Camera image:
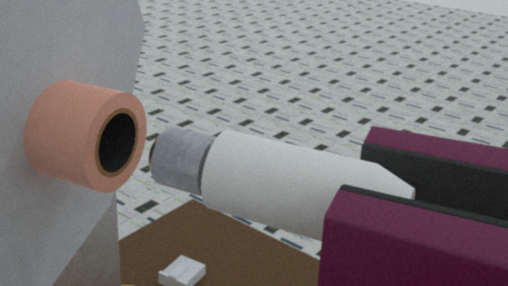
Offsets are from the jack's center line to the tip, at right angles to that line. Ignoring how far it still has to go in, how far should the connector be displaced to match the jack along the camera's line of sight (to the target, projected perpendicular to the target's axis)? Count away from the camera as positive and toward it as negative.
-5 mm
